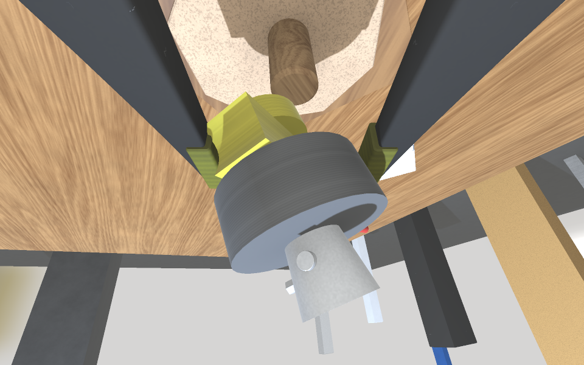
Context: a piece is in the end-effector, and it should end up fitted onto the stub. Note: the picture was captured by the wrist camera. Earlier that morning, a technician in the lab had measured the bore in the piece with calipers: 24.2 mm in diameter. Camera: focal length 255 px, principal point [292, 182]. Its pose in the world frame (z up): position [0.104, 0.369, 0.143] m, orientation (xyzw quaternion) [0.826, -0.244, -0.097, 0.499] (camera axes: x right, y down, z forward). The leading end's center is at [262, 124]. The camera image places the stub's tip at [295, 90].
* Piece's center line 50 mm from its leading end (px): [306, 225]
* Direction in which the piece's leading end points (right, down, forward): [-0.36, -0.81, 0.46]
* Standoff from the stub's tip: 1.64 cm
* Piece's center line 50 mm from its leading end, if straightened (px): [266, 235]
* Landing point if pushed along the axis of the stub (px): [261, 98]
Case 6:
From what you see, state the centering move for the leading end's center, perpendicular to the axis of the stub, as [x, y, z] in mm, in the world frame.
[15.3, -5.2, 0.0]
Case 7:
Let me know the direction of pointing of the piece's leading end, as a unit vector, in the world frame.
[-0.25, 0.13, -0.96]
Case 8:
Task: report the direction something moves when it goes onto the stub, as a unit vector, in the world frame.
[0.00, 0.00, -1.00]
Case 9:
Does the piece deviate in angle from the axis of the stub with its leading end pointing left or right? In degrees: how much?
Left, 16.5 degrees
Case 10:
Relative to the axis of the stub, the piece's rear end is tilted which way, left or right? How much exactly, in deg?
Right, 16.5 degrees
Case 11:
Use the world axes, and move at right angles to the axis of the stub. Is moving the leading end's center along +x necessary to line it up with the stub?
Yes
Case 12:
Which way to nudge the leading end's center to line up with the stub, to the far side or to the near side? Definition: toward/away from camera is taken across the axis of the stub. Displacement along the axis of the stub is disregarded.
Near side
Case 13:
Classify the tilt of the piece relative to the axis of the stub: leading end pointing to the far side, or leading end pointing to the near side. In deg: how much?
Far side, 0.4 degrees
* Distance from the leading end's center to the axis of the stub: 1.62 cm
